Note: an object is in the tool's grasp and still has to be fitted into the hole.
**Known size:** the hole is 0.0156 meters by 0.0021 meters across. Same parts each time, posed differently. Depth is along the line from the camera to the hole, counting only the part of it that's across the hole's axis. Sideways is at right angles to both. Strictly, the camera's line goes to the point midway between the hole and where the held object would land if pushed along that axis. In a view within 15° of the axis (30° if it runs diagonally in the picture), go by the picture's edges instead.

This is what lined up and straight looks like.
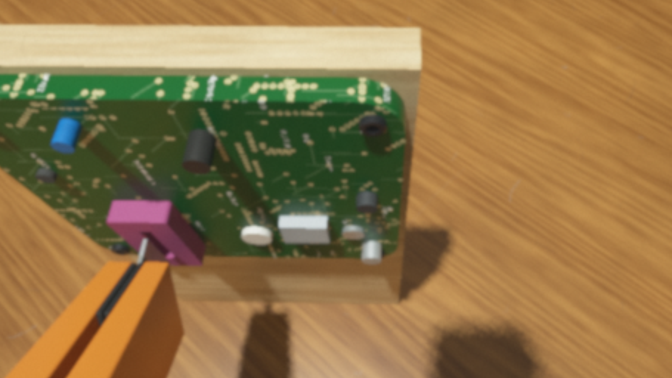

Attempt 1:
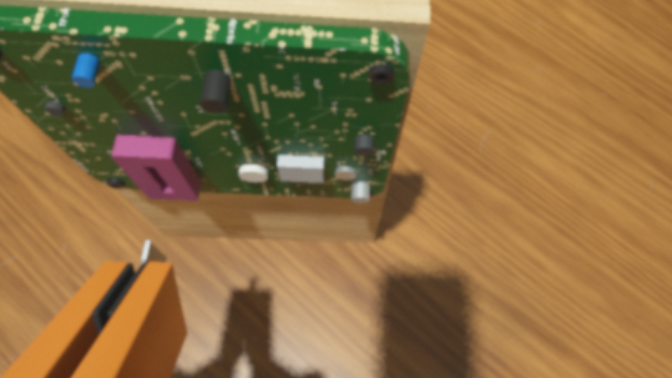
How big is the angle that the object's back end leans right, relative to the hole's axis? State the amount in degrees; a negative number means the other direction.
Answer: -2
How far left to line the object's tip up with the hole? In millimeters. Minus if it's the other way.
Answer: 2

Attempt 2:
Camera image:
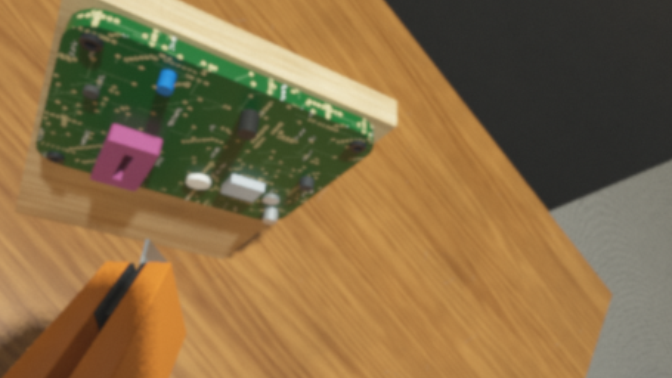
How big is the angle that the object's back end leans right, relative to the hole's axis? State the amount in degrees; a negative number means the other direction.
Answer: 0
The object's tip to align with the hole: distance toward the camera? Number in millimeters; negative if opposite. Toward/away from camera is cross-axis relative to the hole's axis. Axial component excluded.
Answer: -21
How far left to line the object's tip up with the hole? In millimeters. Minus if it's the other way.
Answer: 13
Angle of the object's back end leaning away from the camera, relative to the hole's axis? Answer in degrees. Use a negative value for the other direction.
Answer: 0

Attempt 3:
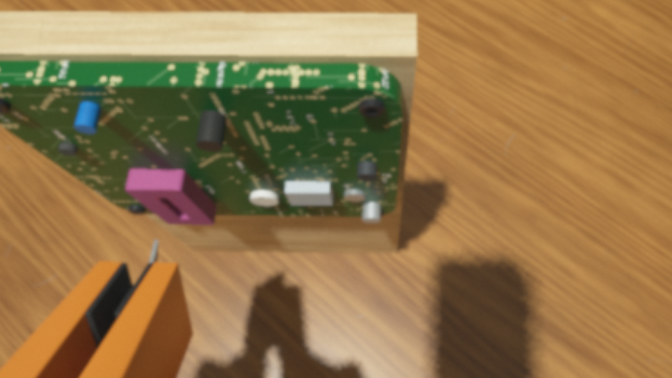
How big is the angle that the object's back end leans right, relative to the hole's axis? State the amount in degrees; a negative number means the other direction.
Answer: -3
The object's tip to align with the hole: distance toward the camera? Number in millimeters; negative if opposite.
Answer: -5
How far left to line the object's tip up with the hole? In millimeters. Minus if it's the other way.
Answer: -2
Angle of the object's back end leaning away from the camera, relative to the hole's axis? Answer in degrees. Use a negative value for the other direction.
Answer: -6

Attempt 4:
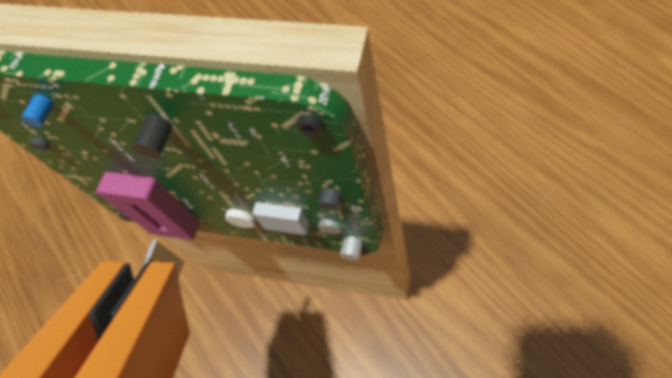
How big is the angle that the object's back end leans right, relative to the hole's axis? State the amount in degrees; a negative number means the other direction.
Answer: 0
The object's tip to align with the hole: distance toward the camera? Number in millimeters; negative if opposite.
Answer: -8
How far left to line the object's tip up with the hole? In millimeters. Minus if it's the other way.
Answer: 7
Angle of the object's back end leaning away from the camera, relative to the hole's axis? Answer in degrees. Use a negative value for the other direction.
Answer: 0

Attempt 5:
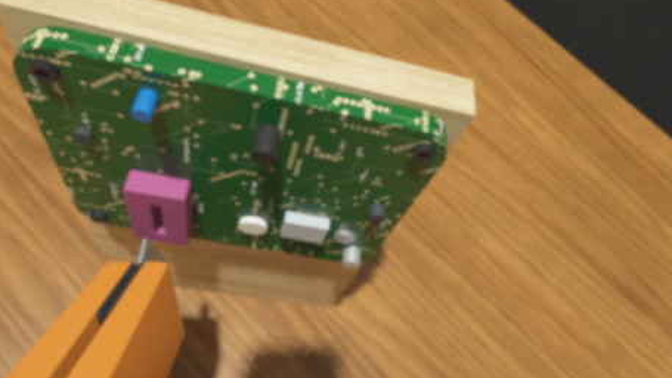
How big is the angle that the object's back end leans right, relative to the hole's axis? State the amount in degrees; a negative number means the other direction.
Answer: 3
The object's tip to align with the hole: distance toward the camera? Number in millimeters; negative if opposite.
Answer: 1
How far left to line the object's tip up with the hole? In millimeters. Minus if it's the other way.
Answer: 2
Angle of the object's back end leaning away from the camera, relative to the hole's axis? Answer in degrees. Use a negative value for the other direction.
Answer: 1

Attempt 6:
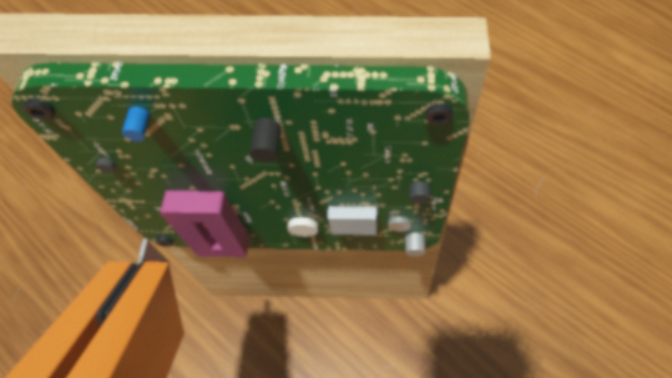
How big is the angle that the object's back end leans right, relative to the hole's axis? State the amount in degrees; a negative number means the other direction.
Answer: 0
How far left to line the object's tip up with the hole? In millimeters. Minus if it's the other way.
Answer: -10
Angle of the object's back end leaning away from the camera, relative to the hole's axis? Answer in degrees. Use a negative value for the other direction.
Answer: 0
